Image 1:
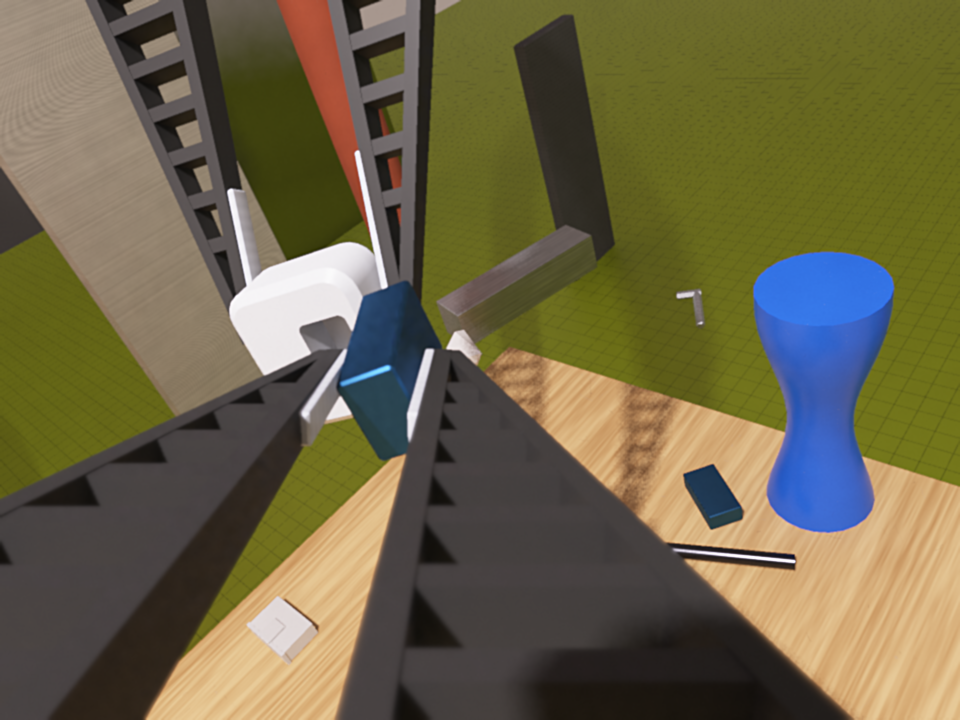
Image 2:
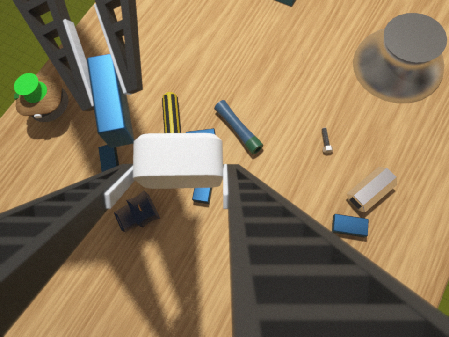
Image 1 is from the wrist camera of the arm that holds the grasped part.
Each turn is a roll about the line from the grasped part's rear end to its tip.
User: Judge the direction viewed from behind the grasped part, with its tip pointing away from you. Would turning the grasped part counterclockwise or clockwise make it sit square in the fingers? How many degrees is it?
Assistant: 22.1° clockwise

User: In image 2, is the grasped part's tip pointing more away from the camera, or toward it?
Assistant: Toward
